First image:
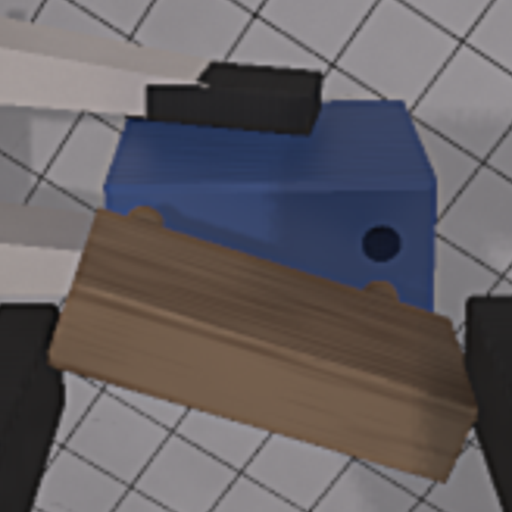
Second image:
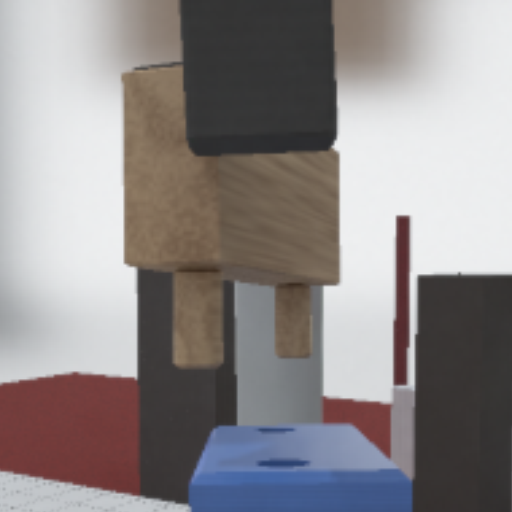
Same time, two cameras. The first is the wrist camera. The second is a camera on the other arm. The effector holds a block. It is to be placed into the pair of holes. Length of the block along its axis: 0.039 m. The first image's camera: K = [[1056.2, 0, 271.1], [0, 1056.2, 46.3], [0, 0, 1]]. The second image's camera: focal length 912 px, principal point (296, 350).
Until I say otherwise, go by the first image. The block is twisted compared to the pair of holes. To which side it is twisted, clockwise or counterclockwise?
Clockwise

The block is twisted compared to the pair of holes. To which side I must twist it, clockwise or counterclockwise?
Counterclockwise

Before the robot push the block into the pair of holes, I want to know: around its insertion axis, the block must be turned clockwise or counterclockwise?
Counterclockwise

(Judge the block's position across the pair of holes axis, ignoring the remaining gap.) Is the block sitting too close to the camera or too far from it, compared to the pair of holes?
Too close

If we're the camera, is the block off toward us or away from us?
toward us

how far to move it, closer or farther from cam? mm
farther, 4.0 mm

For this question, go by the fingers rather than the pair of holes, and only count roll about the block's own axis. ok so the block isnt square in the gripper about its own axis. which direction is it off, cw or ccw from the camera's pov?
cw
